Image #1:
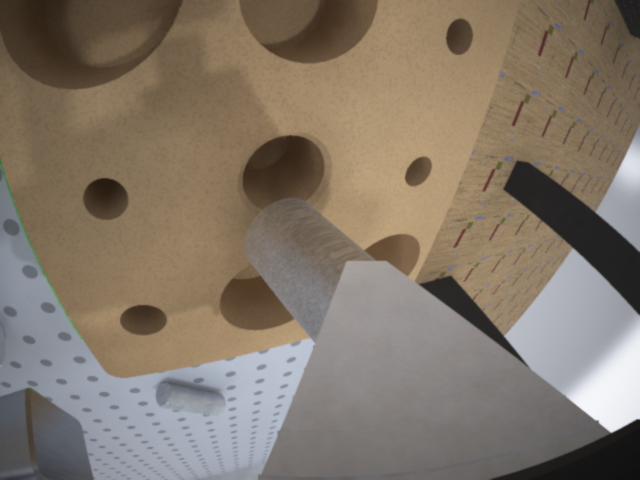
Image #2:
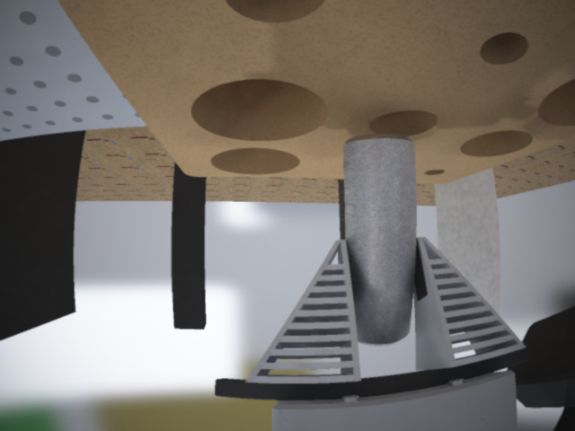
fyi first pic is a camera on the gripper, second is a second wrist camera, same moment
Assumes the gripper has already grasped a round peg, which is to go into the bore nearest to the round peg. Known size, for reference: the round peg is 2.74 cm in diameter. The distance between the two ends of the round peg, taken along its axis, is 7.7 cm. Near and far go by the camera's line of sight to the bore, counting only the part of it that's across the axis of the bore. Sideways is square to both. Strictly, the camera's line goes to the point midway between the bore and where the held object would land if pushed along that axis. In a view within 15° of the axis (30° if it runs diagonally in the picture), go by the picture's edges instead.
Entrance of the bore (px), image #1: (287, 178)
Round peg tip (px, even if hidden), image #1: (278, 231)
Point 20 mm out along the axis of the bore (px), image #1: (310, 211)
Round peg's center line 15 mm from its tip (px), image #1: (302, 256)
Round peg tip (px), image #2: (378, 139)
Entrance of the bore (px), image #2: (404, 128)
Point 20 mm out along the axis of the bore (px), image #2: (409, 174)
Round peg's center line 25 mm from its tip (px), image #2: (380, 205)
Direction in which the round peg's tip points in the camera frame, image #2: [-0.04, -1.00, -0.08]
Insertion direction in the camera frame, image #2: [-0.01, -0.99, 0.12]
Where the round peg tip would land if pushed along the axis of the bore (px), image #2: (375, 119)
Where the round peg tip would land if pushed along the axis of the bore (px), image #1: (270, 217)

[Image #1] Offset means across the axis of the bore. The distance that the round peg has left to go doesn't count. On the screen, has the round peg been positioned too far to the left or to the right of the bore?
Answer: It has been positioned too far to the left.

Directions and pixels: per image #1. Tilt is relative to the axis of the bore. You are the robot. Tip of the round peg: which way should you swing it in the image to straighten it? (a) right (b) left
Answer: a

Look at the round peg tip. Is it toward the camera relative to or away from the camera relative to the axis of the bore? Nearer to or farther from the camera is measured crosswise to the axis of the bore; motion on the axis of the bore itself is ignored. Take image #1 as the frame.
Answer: Away

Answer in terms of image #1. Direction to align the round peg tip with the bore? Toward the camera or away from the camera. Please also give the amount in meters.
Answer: 0.011 m toward
